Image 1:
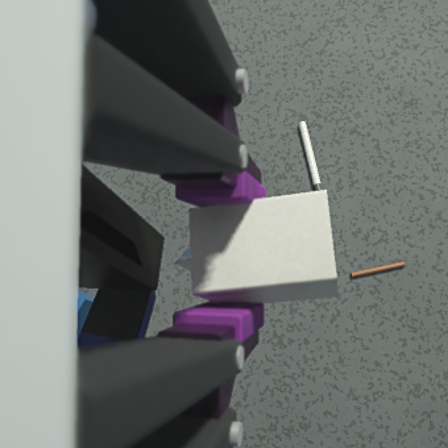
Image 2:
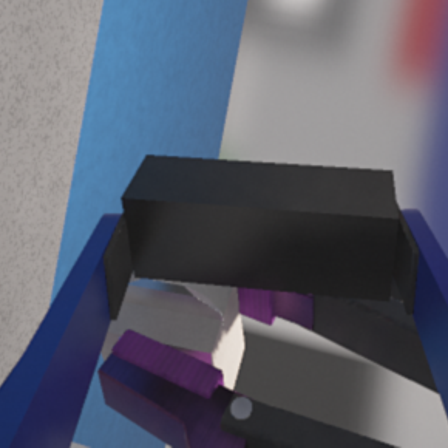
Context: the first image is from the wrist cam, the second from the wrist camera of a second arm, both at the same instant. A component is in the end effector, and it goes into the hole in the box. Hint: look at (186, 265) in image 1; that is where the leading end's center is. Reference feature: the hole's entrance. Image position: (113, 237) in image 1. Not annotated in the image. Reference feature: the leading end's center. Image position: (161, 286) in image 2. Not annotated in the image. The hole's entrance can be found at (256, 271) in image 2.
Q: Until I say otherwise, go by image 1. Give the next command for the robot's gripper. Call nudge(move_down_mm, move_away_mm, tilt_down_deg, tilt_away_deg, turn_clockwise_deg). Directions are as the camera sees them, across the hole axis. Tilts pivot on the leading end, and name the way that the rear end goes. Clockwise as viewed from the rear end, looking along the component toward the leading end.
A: nudge(-6.8, -24.3, 7, -2, 5)
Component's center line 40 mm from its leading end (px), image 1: (331, 249)
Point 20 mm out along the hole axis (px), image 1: (195, 238)
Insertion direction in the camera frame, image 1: [-0.98, -0.01, 0.21]
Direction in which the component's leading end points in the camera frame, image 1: [-0.98, 0.11, 0.18]
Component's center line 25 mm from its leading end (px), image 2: (175, 340)
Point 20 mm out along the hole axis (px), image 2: (259, 327)
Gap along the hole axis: 9.1 mm
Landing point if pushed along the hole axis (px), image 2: (158, 259)
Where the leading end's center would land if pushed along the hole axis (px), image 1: (156, 264)
